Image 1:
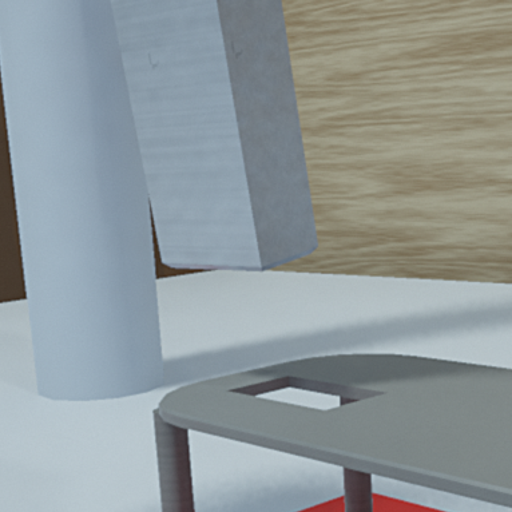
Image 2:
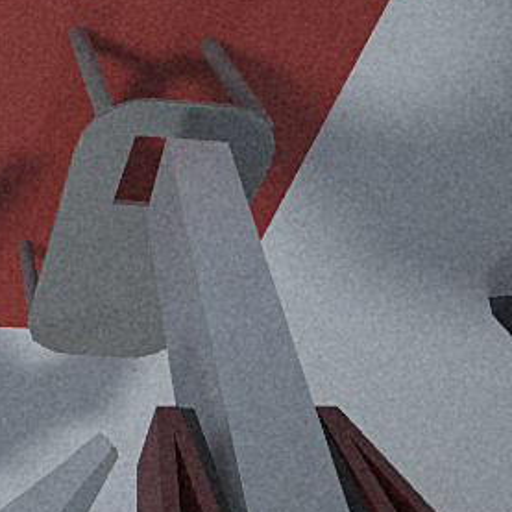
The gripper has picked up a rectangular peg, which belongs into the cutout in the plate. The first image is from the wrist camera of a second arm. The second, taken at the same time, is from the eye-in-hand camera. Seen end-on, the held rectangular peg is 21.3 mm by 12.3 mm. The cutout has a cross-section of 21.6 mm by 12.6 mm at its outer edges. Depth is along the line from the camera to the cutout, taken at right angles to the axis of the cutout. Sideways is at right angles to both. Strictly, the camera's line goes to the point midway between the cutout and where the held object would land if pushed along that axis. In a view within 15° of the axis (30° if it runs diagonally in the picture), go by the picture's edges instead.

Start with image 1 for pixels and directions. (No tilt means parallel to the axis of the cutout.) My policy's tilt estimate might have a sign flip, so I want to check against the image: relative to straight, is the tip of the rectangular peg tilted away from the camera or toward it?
The tip is tilted away from the camera.
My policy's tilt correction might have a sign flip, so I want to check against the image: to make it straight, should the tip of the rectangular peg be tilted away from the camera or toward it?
The tip should be tilted toward the camera.
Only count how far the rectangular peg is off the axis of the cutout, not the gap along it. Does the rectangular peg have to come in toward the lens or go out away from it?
in
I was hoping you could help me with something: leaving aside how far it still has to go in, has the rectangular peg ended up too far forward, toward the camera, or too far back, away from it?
back
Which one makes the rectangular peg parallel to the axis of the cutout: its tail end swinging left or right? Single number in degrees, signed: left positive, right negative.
-6
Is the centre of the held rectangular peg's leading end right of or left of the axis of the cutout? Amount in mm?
8.5 mm left
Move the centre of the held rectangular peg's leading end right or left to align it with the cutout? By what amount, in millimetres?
8.5 mm right
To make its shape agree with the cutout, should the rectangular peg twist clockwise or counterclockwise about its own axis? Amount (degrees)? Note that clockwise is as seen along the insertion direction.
5° clockwise
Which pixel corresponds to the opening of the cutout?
[305, 391]
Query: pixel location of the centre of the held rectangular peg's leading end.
[240, 260]
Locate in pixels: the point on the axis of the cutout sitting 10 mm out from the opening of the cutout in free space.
[301, 324]
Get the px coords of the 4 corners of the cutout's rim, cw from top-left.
[226, 390], [288, 375], [388, 392], [325, 410]
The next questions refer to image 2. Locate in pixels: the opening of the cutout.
[148, 172]
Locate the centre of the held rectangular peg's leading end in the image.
[184, 177]
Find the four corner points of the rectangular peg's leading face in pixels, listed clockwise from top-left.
[170, 139], [221, 143], [197, 213], [151, 209]
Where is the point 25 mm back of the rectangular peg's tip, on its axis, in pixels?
[202, 255]
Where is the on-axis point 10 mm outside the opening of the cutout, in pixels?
[158, 197]
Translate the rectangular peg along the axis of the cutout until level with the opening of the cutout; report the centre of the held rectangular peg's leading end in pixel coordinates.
[162, 130]
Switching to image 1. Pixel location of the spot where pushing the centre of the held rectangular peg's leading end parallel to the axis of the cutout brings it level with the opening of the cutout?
[248, 381]
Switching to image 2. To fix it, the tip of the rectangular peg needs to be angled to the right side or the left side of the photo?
It needs to be angled to the left side.
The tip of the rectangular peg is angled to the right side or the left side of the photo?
It is angled to the right side.
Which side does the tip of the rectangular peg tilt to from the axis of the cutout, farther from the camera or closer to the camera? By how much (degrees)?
4° farther
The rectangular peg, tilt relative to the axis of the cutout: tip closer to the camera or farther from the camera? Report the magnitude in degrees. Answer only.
4° farther
